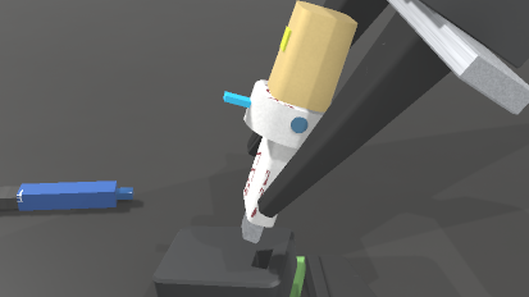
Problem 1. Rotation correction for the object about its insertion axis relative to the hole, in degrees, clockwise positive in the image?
+17
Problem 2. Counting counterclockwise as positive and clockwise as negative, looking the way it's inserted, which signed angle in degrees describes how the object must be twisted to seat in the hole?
-17°
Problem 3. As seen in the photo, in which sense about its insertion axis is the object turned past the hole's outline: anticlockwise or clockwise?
anticlockwise
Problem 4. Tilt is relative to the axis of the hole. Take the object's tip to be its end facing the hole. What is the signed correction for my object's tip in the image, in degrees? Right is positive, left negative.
24°
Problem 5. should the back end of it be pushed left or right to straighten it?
left
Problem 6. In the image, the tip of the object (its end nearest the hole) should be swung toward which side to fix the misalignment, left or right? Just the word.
right
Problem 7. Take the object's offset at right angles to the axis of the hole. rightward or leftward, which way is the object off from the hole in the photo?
leftward
